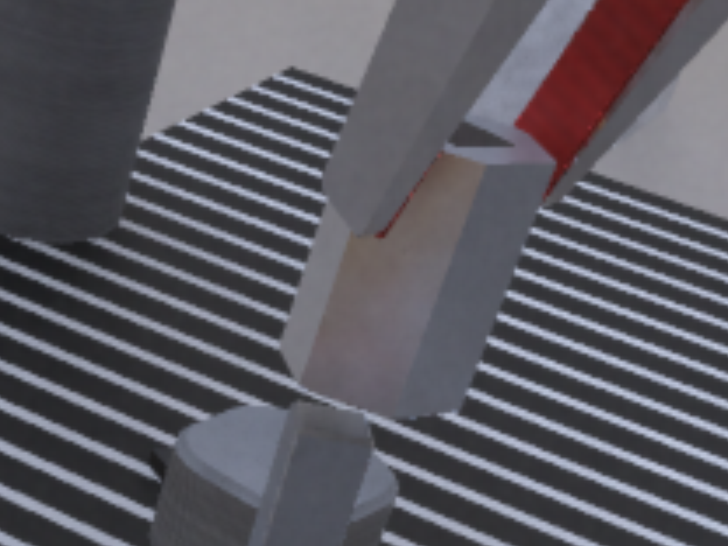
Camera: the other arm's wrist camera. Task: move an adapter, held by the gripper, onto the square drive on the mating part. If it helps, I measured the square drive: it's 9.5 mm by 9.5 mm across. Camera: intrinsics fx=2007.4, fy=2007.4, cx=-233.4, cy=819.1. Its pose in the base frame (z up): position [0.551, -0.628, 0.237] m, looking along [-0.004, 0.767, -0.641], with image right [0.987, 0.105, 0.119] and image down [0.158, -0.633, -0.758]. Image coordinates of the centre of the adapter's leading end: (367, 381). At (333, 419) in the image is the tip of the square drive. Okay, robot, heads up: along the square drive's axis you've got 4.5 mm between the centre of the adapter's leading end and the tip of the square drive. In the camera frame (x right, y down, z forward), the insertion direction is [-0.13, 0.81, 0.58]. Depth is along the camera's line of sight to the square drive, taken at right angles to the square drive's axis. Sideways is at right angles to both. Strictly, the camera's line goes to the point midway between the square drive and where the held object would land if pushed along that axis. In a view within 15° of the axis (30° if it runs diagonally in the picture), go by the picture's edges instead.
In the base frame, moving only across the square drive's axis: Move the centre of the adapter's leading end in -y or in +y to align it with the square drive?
-y

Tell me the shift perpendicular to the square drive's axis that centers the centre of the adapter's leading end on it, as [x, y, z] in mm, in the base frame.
[-3.1, -2.4, 0.2]

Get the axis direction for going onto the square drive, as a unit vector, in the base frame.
[0.00, -0.08, -1.00]

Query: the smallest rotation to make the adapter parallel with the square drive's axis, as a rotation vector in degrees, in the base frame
[0, -2, 0]

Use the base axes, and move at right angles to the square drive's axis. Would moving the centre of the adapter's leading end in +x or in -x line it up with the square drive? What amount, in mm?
-x, 3 mm

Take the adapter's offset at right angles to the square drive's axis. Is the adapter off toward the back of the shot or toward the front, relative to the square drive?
Toward the back

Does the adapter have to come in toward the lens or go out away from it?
in
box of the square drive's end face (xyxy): [297, 400, 370, 439]
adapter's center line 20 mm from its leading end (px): (424, 219)
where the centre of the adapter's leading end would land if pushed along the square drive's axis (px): (355, 415)
